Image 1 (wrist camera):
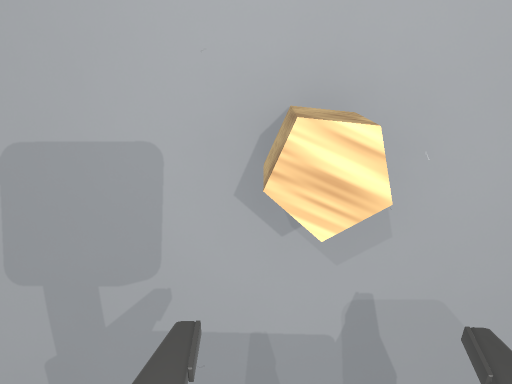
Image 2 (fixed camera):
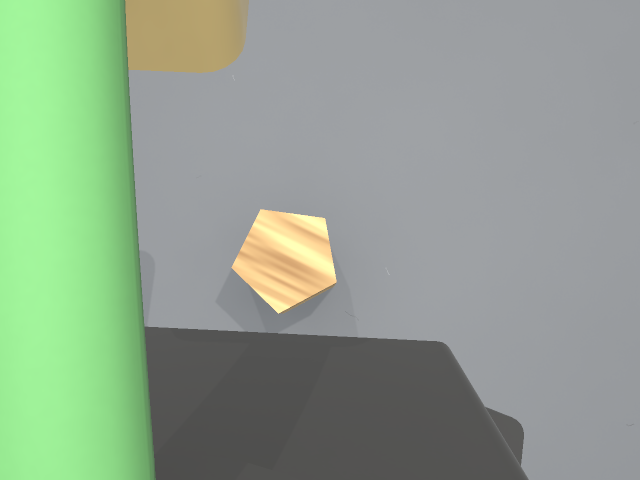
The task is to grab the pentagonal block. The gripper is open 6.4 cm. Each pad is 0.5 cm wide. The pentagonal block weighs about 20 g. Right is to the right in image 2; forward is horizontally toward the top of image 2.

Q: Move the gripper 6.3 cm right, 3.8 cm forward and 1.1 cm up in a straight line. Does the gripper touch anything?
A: No.
